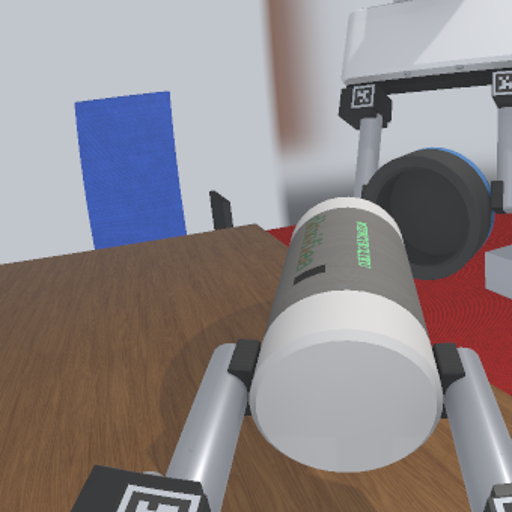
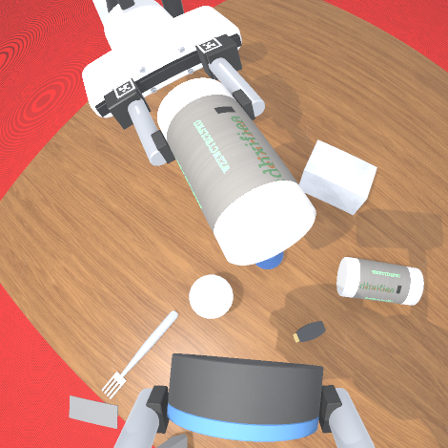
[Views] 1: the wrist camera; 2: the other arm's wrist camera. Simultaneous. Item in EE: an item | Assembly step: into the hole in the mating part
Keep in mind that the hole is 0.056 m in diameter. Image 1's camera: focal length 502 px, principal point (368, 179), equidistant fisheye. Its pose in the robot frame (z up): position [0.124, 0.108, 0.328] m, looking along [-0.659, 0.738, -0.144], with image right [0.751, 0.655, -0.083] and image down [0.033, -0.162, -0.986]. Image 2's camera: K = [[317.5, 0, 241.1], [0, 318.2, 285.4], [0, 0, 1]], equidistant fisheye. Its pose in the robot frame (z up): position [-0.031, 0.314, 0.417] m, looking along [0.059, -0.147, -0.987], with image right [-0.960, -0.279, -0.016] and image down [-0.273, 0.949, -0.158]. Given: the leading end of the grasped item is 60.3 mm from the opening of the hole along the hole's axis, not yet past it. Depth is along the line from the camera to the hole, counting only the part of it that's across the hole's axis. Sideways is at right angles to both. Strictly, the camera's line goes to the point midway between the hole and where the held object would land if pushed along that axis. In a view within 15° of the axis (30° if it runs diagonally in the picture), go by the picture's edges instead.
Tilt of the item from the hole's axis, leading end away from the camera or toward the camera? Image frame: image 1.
away
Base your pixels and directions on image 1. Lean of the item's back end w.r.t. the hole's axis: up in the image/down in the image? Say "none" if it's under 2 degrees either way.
down
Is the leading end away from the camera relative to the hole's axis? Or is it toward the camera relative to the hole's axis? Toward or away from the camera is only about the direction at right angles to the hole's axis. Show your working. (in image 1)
Image 1: leading end at (346, 249), hole at (417, 220)
Image 2: leading end at (274, 239), hole at (247, 361)
Let g be the gap along the axis, d the offset away from image 1's camera, and s the offset downward in image 1
s ≈ -6.9 mm
In image 1 it looks 34.2 mm out along the axis: 0.5 g + 0.87 d + 0.02 s = 34.2
In image 2 it looks 60.2 mm out along the axis: 1.0 g + 0.02 d + 0.03 s = 60.2
Solving: g = 60.3 mm, d = 4.8 mm
Answer: away
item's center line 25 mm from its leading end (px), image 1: (346, 273)
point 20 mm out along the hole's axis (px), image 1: (402, 230)
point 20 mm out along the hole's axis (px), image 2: (251, 319)
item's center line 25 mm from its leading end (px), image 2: (251, 201)
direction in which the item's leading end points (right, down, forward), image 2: [0.44, 0.86, -0.27]
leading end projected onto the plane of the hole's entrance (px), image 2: (265, 362)
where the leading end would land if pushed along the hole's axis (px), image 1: (404, 213)
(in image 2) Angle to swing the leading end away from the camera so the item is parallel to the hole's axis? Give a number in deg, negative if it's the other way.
4
